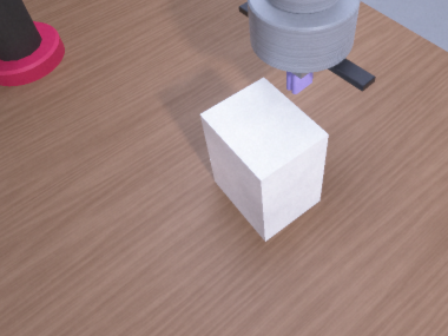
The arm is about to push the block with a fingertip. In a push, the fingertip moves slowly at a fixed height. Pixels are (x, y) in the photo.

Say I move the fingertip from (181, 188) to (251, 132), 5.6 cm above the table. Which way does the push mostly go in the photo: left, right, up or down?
right

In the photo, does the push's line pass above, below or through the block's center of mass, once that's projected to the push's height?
Above it

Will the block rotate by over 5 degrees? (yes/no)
yes
